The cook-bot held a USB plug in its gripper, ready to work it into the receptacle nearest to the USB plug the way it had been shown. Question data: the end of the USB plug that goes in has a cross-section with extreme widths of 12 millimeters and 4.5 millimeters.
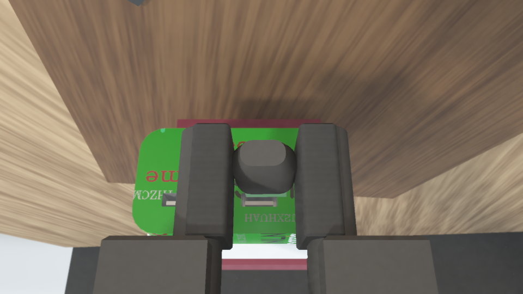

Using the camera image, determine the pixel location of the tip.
[266, 189]
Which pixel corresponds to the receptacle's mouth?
[259, 199]
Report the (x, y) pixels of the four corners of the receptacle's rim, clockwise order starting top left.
[241, 192], [277, 192], [277, 206], [240, 206]
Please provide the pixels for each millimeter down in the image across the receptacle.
2.9
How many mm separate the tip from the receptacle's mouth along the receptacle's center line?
Unclear when looking along the axis: roughly 6 to 20 mm. A side view would help.
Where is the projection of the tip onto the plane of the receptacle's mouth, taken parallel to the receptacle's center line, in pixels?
[265, 204]
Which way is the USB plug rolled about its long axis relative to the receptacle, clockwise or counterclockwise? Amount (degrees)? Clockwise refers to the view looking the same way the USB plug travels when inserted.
0.0°
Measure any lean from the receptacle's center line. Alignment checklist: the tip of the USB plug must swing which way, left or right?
left
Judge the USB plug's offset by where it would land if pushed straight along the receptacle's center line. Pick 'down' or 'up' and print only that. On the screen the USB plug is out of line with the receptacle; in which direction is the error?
down
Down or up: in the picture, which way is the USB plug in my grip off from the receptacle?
down
